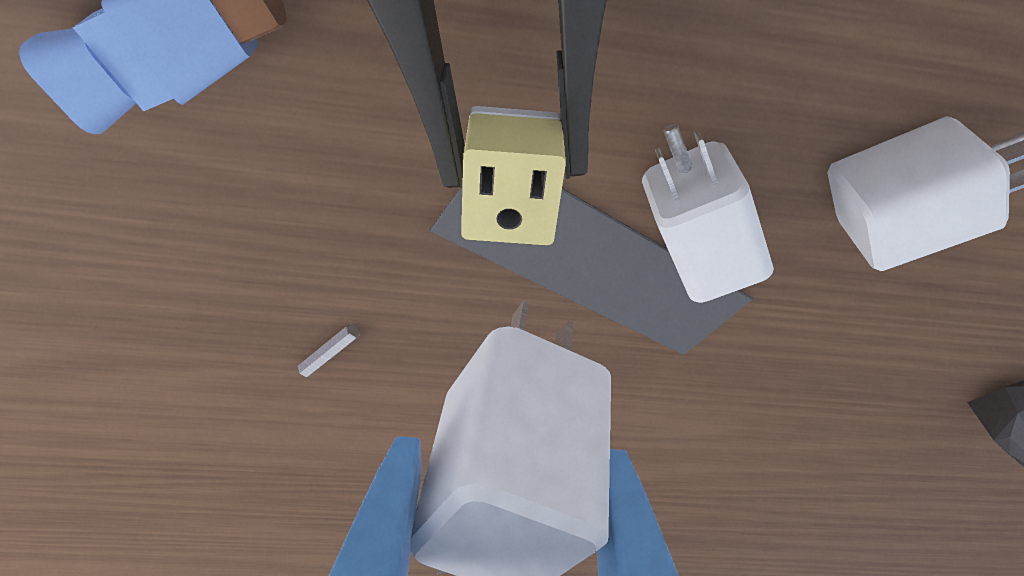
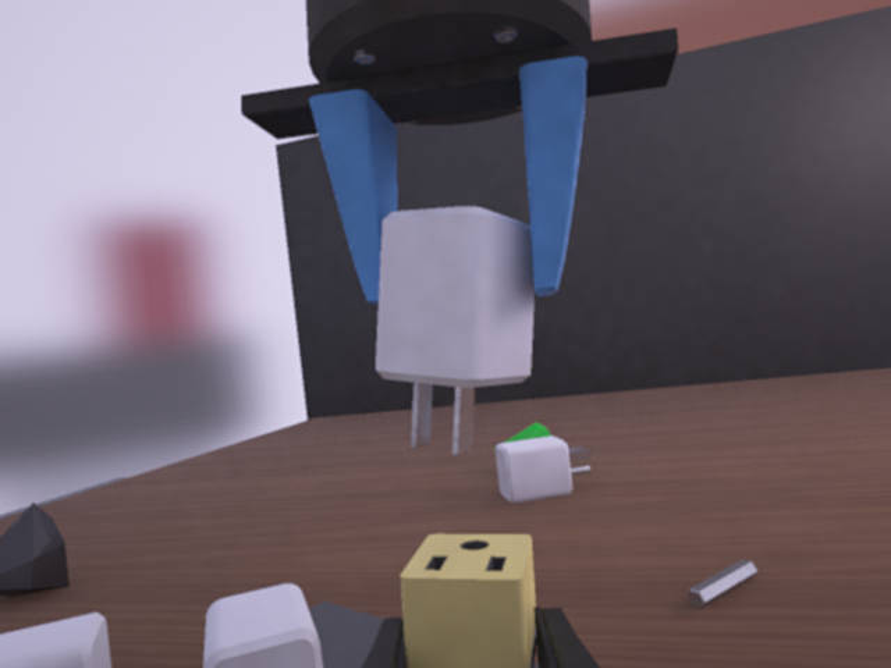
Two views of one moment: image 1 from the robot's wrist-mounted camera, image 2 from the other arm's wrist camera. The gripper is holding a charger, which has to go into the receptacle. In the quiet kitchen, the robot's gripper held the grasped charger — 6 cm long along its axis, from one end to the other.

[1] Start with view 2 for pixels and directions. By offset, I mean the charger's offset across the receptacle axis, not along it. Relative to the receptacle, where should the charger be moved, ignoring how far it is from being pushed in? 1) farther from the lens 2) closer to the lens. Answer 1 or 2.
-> 2

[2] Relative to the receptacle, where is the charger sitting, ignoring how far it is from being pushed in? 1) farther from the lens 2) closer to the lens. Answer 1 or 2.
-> 1

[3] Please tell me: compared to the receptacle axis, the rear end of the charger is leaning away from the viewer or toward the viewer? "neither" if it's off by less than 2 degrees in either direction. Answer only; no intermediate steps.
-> neither

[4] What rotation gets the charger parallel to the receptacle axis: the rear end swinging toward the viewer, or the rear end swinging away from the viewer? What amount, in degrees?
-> Away, 1 degree

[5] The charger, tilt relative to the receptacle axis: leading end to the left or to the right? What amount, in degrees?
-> Left, 6 degrees

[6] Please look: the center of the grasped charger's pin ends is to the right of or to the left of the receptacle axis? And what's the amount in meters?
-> Left, 0.003 m

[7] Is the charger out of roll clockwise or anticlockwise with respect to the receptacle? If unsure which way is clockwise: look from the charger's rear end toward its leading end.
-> Clockwise

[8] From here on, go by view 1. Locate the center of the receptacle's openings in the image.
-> (511,200)

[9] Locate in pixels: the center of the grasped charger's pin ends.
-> (533,329)

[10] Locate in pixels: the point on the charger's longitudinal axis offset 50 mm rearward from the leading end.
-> (507,507)

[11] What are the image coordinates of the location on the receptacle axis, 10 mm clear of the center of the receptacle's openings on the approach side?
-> (510,223)

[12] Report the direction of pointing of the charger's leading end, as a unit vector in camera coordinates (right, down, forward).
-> [0.13, -0.67, 0.73]

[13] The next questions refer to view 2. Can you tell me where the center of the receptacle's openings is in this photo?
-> (470,554)

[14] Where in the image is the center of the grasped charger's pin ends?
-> (451,447)

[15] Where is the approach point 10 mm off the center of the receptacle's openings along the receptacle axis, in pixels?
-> (467,508)

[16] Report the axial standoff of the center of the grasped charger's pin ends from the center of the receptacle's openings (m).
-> 0.018 m

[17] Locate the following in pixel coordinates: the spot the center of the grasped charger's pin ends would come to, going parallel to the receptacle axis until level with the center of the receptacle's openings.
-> (456,516)

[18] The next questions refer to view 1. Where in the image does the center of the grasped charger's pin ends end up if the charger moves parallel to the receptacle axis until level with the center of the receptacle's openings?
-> (533,283)
